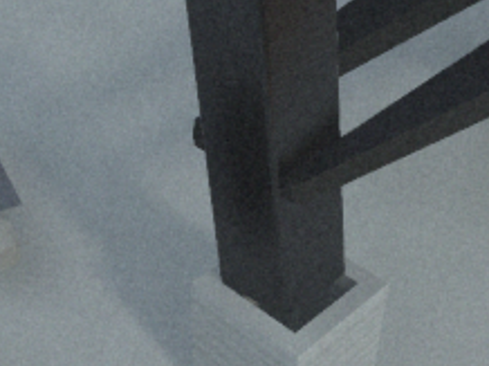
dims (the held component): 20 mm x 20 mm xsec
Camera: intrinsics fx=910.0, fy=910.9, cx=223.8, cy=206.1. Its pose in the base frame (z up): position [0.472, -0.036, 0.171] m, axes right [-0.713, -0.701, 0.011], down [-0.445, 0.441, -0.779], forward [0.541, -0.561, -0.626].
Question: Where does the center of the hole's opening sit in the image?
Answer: (290, 282)

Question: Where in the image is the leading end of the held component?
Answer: (282, 275)

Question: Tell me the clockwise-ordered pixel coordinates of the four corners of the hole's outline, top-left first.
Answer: (221, 282), (286, 237), (358, 283), (295, 333)

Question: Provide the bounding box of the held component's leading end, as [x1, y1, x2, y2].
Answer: [218, 238, 348, 318]

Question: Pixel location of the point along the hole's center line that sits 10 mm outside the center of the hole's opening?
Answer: (292, 248)

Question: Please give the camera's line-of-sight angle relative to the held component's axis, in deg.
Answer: 52.5°

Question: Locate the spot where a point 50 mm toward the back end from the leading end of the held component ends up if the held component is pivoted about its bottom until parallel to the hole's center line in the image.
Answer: (296, 76)

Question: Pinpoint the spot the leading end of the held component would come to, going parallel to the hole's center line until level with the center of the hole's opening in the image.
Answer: (282, 281)

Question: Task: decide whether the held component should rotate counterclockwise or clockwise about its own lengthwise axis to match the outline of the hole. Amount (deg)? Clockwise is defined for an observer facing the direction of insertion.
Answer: counterclockwise, 0.6°

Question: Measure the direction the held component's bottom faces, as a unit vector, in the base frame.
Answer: [-0.15, -0.01, -0.99]

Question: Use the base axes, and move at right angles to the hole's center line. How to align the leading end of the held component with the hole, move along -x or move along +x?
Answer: -x

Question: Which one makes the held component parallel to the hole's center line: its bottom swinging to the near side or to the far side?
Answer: far side

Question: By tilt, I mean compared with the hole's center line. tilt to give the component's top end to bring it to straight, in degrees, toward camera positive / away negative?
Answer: +5.1°

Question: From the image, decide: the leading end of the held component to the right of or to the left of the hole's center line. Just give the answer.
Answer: left

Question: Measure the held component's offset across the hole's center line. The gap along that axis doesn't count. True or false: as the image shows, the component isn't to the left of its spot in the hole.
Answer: False

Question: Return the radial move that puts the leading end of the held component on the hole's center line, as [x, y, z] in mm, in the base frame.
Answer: [-1.5, -0.9, 0.0]

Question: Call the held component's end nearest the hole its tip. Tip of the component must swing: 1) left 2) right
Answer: 1

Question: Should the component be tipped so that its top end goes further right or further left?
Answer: right
